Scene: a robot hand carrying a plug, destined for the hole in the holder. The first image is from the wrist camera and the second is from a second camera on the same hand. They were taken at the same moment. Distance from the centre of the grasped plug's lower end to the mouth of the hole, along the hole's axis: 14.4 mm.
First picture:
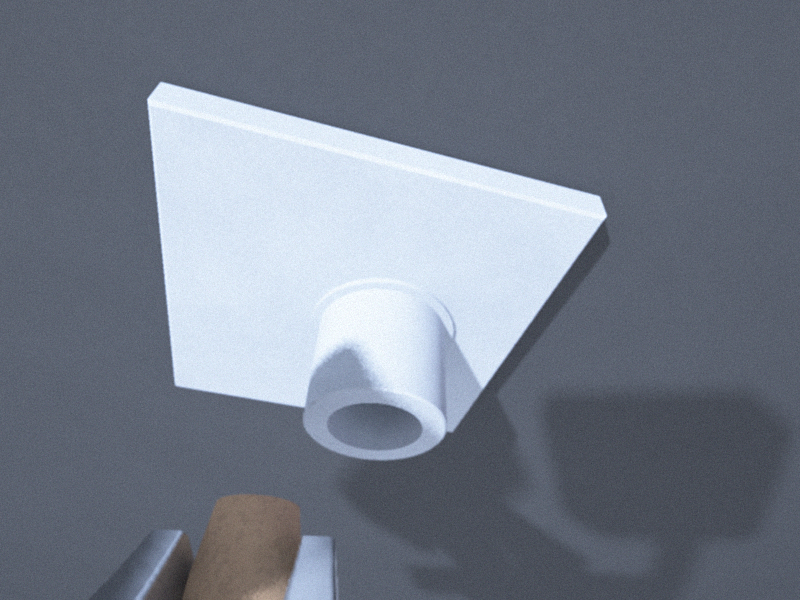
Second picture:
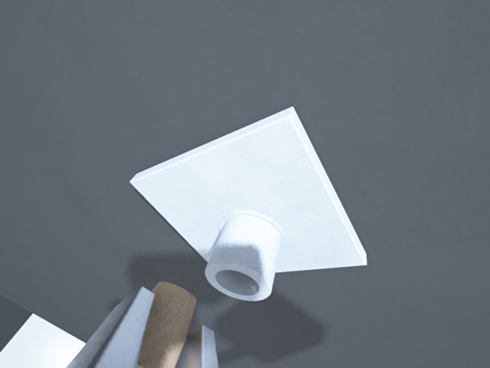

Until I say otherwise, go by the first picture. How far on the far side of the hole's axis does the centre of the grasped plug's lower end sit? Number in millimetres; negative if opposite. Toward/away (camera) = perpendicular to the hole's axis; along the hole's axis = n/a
7.4
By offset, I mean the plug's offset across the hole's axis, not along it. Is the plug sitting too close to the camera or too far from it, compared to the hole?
Too far
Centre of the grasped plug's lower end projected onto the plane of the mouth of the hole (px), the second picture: (193, 257)
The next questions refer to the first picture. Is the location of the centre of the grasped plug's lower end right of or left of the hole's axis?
Left
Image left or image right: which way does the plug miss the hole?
Image left
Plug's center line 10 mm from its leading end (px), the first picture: (248, 567)
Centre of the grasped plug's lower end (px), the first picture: (258, 506)
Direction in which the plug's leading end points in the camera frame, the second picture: [0.31, -0.70, 0.64]
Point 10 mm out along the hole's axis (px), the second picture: (229, 307)
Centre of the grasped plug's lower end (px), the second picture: (177, 292)
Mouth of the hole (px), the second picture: (237, 283)
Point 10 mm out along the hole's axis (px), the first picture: (370, 478)
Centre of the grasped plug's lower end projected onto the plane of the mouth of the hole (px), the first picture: (274, 434)
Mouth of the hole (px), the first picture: (374, 428)
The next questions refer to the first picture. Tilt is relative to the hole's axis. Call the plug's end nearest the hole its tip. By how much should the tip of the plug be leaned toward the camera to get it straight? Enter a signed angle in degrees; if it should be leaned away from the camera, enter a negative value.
-6°
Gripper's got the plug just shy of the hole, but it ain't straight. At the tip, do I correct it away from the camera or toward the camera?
Away
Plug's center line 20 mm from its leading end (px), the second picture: (145, 356)
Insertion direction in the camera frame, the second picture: [0.26, -0.64, 0.72]
